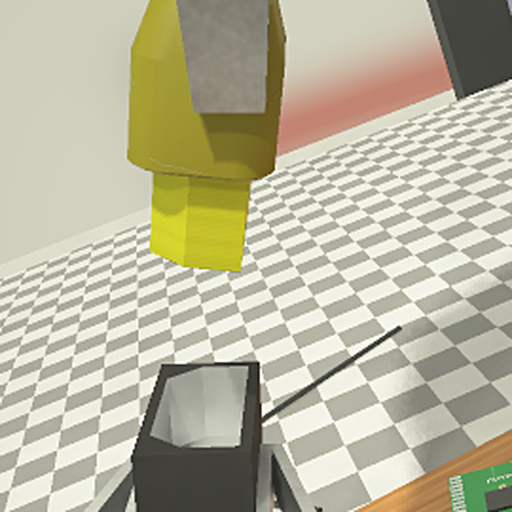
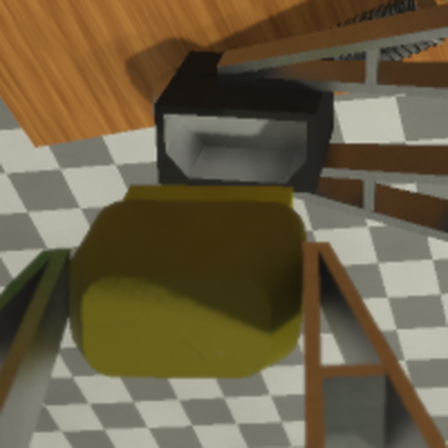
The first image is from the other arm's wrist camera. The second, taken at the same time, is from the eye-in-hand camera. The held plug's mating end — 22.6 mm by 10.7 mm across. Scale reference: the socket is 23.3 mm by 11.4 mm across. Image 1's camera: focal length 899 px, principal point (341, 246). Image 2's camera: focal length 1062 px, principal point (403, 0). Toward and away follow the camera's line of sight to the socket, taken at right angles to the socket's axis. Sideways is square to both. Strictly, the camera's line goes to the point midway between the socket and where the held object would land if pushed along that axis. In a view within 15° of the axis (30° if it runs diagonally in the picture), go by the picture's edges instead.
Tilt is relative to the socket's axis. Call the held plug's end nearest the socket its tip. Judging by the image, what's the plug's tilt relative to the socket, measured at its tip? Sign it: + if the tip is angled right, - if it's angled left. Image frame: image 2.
-2°

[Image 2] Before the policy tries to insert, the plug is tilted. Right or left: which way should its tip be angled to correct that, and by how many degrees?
Right, 2 degrees

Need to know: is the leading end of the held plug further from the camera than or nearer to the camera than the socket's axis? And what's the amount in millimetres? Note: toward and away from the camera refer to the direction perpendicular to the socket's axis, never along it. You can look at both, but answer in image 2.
2.4 mm nearer

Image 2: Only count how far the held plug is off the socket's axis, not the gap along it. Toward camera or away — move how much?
2.4 mm away from the camera.

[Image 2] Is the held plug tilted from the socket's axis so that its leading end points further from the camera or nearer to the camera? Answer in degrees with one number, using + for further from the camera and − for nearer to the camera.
9

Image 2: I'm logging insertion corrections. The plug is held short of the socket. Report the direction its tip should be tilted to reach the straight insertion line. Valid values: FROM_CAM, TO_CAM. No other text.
TO_CAM

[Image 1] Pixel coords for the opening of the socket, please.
(201, 403)

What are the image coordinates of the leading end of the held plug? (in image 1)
(202, 232)

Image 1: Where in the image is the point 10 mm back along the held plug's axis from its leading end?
(207, 155)

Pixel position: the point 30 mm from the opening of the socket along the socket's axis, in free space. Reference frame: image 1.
(187, 187)

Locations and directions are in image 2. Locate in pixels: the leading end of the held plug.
(213, 220)

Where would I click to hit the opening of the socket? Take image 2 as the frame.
(235, 149)

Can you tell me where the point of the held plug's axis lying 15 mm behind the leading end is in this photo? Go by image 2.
(196, 269)

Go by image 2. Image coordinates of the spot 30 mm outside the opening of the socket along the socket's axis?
(189, 251)

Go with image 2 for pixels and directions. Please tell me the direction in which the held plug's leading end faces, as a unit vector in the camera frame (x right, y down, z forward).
[-0.04, -0.21, 0.98]

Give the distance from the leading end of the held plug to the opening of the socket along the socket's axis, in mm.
24.7

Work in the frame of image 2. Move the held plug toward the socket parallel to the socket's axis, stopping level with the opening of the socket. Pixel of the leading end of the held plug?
(248, 140)

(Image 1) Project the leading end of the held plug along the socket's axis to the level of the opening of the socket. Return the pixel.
(213, 410)

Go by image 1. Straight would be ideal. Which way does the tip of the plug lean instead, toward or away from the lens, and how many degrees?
Away from the lens, 6°

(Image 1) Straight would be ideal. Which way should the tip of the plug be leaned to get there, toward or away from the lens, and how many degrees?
Toward the lens, 6°

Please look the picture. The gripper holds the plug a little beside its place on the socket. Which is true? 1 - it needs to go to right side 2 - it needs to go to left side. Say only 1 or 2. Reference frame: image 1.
2
